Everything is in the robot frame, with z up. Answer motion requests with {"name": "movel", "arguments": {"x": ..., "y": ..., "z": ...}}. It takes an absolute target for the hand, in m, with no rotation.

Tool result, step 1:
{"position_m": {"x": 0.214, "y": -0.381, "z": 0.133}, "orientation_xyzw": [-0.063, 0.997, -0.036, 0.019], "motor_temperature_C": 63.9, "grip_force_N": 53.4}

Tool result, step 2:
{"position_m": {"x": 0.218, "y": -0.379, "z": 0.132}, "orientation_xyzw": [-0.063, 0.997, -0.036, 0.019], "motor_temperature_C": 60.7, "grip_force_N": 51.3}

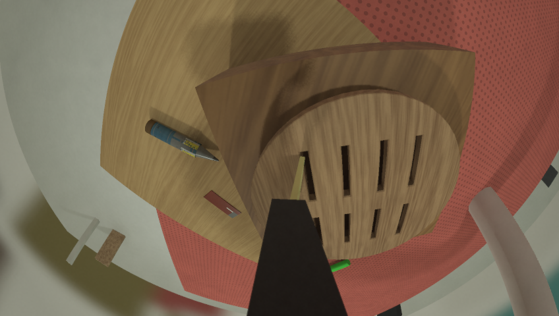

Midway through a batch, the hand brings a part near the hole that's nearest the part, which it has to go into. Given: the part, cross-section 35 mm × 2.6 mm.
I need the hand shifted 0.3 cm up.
{"name": "movel", "arguments": {"x": 0.218, "y": -0.379, "z": 0.135}}
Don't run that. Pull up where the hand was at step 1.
{"x": 0.214, "y": -0.381, "z": 0.133}
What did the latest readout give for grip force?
51.3 N
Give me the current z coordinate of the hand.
0.132
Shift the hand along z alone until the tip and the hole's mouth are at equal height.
{"name": "movel", "arguments": {"x": 0.218, "y": -0.379, "z": 0.128}}
